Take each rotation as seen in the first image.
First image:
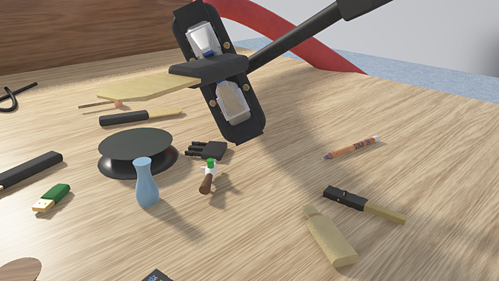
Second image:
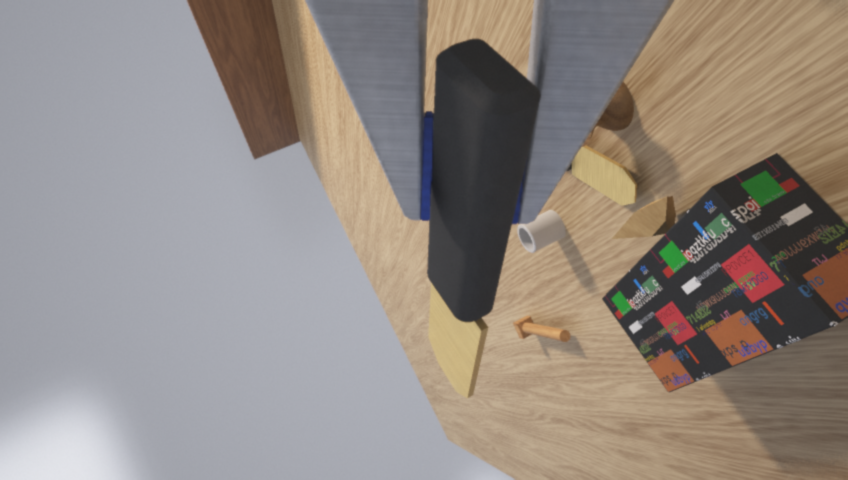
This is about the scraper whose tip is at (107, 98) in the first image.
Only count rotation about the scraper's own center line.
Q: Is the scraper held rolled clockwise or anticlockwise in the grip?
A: clockwise
